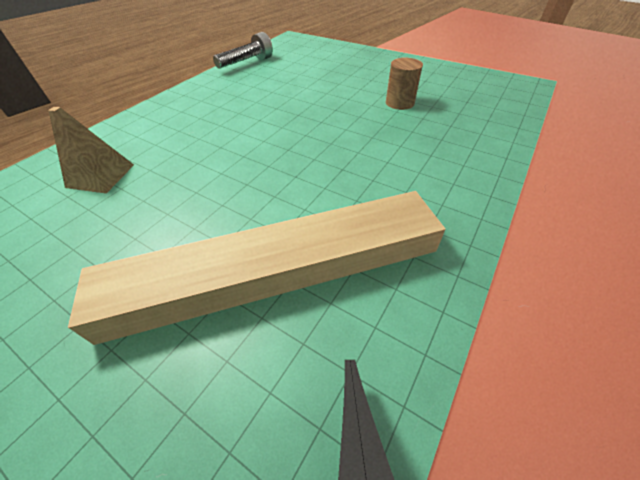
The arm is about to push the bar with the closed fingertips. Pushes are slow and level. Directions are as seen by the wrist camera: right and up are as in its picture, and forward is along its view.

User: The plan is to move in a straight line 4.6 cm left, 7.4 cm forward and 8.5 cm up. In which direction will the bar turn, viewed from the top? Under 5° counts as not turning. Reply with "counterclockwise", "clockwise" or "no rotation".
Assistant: counterclockwise

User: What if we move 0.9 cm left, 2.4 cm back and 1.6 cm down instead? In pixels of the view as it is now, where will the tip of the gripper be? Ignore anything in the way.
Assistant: [332, 435]

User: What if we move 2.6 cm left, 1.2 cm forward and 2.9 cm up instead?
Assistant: [295, 301]

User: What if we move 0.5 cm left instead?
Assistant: [338, 367]

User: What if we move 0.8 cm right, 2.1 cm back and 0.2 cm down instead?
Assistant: [375, 394]
